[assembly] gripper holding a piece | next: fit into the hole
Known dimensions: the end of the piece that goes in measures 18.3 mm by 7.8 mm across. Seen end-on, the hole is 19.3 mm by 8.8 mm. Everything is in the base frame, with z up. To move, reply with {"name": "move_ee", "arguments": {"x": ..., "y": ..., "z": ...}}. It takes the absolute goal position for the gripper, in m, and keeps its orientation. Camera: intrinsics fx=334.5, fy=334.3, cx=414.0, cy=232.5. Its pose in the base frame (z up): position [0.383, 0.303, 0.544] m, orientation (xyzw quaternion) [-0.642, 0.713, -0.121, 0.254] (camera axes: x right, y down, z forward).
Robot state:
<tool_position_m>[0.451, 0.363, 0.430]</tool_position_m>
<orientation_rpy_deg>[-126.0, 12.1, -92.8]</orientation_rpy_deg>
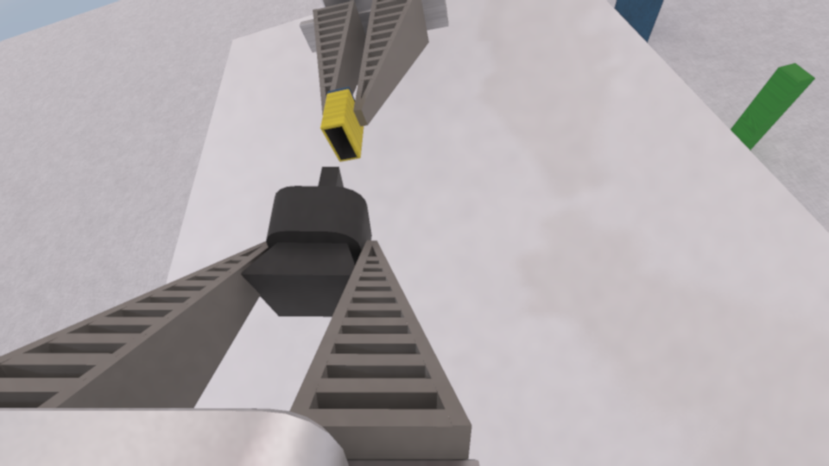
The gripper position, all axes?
[0.451, 0.363, 0.430]
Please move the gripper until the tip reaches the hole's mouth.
{"name": "move_ee", "arguments": {"x": 0.463, "y": 0.356, "z": 0.440}}
